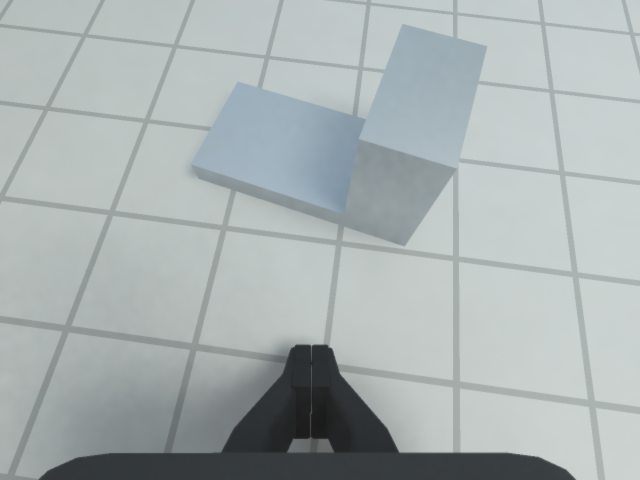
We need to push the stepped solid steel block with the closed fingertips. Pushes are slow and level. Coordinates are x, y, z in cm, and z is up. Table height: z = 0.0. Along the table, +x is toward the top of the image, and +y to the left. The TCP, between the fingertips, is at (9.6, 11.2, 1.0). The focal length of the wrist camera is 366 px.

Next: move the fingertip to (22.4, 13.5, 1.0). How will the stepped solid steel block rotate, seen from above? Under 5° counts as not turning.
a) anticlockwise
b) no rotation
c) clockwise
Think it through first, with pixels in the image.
The push goes from (311, 367) to (271, 119).
In the image, it goes mostly up.
The center of mass is at (361, 150). Projected to the push's height, it's at (357, 169).
The push's line passes left of the center of mass.
Pushing up, left of the center of mass, turns it clockwise.
Answer: c

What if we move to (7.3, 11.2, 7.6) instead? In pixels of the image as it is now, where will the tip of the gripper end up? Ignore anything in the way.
(310, 459)
